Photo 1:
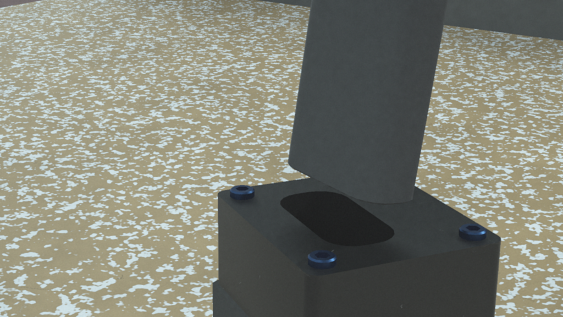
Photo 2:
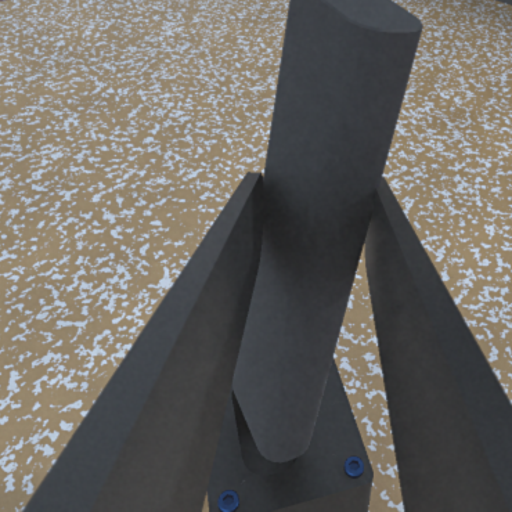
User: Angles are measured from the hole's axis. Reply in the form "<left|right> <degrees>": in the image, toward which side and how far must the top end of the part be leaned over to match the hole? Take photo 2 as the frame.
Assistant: left 8

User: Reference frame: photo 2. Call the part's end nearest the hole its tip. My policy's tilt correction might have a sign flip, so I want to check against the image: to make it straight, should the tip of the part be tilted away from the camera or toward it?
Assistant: The tip should be tilted away from the camera.

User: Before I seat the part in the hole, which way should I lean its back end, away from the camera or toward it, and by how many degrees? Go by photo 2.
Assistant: Toward the camera, by 2 degrees.

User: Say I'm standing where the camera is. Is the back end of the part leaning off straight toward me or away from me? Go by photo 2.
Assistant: Away

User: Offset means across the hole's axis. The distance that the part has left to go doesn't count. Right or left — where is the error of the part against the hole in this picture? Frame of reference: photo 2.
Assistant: Right

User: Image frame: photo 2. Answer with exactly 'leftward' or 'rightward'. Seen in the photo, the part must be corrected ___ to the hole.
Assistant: leftward

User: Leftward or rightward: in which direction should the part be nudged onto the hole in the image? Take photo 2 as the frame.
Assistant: Leftward

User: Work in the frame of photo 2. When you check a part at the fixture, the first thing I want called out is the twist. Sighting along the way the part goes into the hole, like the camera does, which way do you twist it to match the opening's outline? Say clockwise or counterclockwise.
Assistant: clockwise

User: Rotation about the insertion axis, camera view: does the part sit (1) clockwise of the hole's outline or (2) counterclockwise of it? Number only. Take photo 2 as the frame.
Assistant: 2

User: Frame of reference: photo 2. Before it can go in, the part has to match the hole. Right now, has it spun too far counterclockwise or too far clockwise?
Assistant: counterclockwise

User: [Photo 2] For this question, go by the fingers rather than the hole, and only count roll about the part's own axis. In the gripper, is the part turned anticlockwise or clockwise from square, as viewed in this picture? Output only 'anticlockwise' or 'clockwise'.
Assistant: anticlockwise

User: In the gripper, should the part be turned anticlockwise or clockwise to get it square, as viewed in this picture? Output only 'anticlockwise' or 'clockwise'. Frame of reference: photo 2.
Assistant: clockwise

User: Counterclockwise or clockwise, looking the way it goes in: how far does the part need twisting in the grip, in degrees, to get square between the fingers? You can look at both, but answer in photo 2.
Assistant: clockwise, 28 degrees

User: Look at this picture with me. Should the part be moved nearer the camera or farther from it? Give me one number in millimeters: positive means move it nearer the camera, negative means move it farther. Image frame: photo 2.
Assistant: -3 mm
